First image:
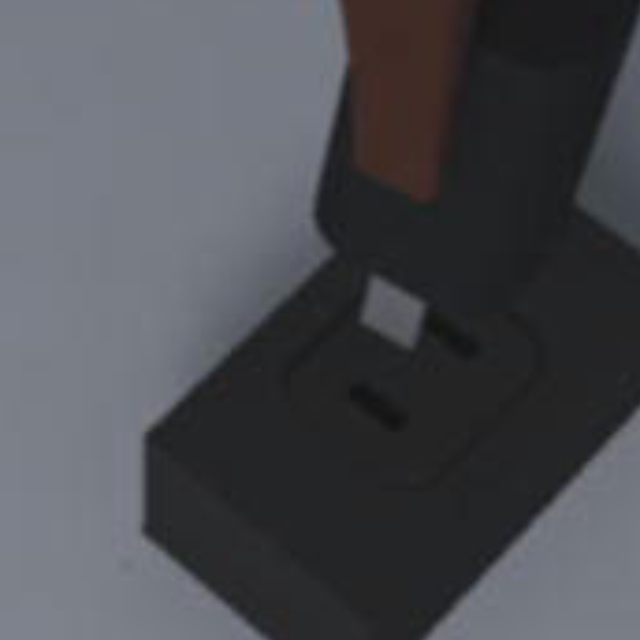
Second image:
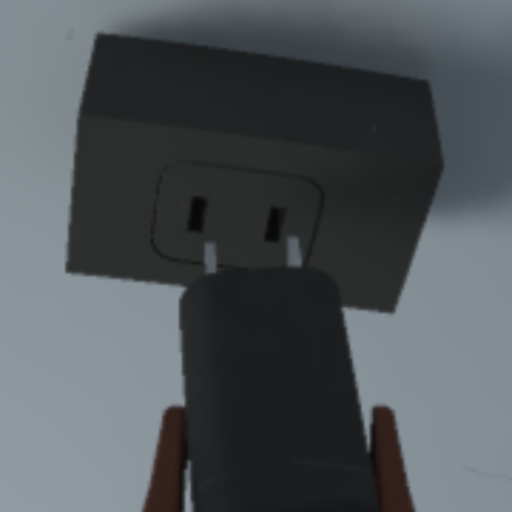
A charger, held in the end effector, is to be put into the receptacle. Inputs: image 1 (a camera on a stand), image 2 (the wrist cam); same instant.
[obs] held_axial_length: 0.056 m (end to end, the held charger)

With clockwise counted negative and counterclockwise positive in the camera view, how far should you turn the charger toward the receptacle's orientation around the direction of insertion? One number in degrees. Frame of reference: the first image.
-10°

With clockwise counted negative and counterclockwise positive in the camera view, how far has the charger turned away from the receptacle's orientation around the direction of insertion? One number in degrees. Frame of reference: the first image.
+10°

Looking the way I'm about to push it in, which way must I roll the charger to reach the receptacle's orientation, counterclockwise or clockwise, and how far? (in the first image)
Clockwise, 10°.

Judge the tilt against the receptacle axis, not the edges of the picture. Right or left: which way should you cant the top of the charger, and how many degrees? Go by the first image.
Left, 4 degrees

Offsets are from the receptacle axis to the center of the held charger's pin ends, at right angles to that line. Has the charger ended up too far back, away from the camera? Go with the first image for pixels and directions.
Yes

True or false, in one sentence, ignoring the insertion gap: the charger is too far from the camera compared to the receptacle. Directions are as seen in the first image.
True, it is too far from the camera.

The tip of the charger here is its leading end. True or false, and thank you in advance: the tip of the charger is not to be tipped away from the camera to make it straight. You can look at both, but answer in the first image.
False

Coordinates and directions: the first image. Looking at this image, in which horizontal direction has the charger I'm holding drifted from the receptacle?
To the left.

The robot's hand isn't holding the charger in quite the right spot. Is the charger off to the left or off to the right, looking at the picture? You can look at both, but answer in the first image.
It's off to the left.
